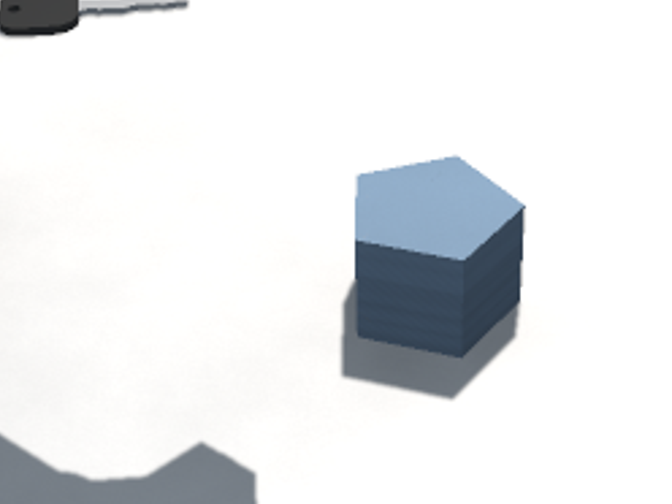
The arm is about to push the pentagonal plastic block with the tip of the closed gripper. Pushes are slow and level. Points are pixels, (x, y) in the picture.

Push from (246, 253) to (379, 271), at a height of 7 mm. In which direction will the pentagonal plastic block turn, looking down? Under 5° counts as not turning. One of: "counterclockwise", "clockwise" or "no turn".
no turn

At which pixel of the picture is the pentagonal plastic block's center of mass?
(430, 255)

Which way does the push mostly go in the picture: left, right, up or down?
right
